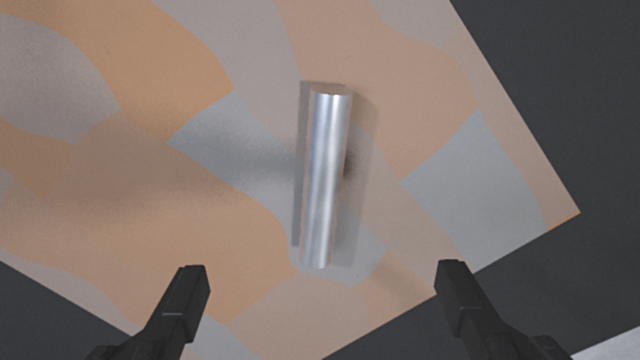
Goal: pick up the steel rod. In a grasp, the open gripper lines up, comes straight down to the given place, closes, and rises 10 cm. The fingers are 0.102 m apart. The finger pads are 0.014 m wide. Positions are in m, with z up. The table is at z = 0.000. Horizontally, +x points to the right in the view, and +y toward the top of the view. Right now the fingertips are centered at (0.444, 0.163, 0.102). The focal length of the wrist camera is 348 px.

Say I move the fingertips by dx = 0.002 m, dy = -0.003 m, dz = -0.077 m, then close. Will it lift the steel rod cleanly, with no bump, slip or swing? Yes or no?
No

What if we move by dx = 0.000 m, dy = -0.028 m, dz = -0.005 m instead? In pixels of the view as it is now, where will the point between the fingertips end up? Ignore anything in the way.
(321, 310)

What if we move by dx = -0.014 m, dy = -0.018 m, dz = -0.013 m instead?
(293, 283)

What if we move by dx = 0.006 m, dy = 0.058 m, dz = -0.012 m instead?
(336, 145)

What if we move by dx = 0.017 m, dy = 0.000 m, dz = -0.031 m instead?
(352, 233)

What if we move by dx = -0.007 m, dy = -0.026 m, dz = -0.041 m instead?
(308, 258)

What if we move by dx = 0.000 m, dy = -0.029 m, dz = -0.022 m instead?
(321, 287)
